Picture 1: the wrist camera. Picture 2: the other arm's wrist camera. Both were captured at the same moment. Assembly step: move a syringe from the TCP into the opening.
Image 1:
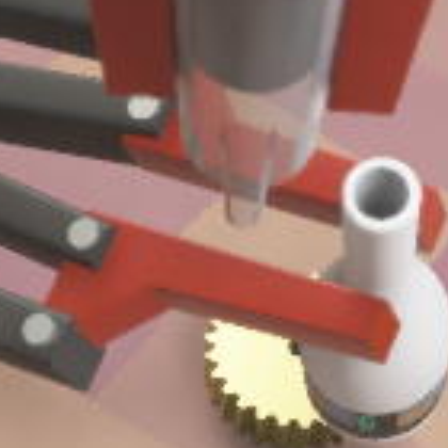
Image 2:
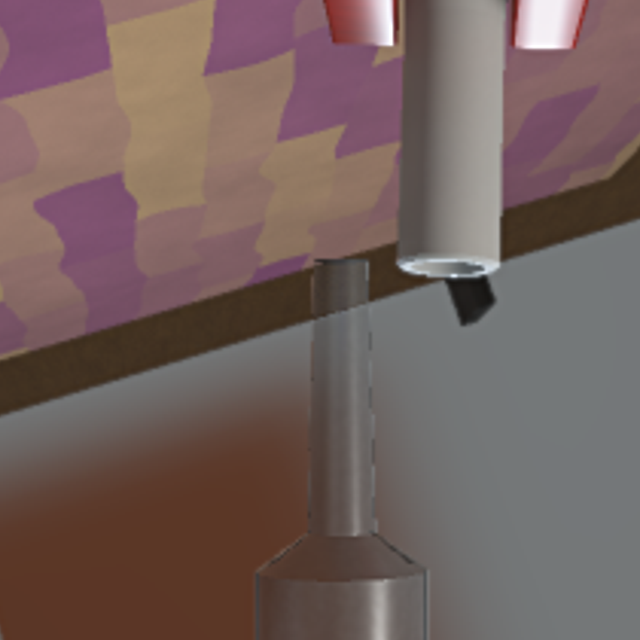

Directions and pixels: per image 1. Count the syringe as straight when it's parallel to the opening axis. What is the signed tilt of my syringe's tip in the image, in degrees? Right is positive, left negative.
-6°
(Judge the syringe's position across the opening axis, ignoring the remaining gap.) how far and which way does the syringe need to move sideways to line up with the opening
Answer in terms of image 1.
16.3 mm right
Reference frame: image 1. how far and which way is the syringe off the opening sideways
16.3 mm left
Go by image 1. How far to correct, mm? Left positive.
-16.3 mm
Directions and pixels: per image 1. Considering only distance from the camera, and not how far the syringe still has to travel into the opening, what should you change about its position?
Move it farther from the camera
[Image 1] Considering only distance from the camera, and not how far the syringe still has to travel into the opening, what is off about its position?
It is too close to the camera
